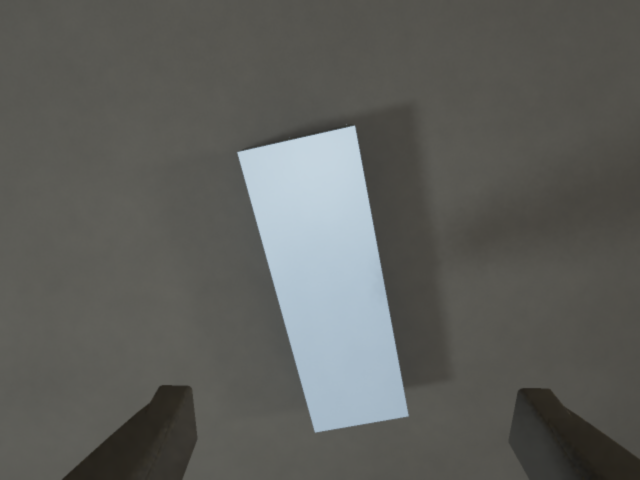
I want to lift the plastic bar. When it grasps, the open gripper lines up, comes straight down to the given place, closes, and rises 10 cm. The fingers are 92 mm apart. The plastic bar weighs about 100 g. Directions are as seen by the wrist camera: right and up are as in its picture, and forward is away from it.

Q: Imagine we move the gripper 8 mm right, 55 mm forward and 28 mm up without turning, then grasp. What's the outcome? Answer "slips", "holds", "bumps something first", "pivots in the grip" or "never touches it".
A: holds

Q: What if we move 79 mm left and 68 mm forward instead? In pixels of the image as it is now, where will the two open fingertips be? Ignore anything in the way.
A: [69, 349] and [270, 351]

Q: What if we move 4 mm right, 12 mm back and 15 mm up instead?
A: [194, 374] and [548, 377]

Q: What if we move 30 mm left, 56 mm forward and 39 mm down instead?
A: [166, 447] and [379, 448]

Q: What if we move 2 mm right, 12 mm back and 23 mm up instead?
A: [187, 343] and [540, 346]

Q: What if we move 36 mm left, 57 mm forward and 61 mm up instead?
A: [153, 216] and [366, 217]

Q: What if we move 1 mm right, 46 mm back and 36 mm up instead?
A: [118, 322] and [639, 327]

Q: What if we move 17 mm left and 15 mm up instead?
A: [135, 360] and [452, 363]

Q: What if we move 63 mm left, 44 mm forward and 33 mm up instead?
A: [70, 282] and [301, 284]
